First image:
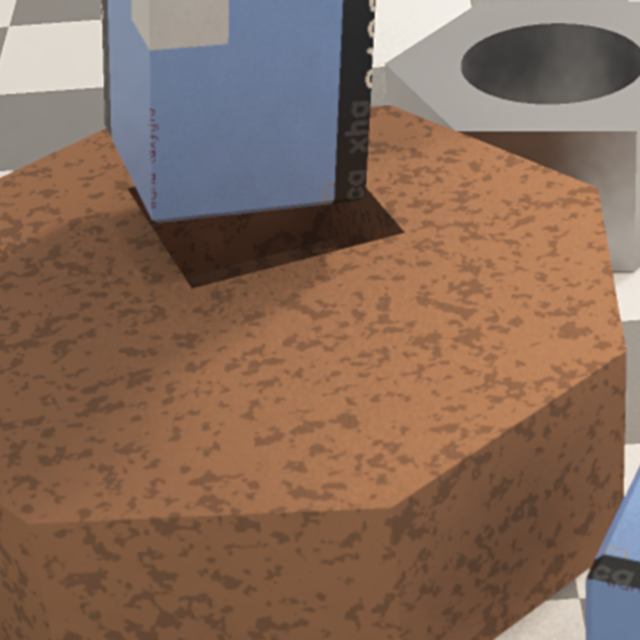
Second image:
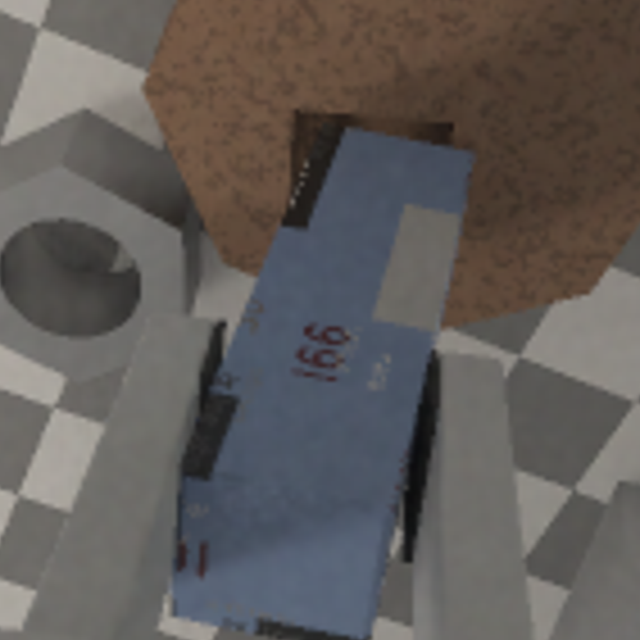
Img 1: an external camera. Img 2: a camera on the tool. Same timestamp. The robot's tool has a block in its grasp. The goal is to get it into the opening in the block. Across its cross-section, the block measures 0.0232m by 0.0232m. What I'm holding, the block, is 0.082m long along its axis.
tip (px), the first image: (231, 167)
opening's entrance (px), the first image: (262, 210)
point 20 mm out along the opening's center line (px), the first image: (244, 46)
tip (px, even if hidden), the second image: (389, 201)
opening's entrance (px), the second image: (368, 186)
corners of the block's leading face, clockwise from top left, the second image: (328, 126), (469, 154), (446, 273), (313, 246)
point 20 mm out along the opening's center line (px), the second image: (361, 254)
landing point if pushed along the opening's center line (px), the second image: (390, 178)
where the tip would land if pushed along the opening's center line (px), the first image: (238, 224)

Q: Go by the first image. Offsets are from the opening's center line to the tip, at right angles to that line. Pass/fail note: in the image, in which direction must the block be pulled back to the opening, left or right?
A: Right

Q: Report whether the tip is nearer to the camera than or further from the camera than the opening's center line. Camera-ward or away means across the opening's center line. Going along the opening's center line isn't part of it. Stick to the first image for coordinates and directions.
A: nearer

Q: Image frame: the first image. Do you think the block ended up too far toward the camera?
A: Yes

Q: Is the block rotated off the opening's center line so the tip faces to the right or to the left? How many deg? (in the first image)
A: left, 7 deg

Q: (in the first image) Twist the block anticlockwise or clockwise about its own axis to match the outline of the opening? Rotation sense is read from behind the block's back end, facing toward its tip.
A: anticlockwise

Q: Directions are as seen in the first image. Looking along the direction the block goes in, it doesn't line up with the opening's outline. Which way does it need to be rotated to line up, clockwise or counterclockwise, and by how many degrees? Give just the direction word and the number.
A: counterclockwise 3

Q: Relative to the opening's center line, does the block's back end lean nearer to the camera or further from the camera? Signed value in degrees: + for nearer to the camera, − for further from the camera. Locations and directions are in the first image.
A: -1
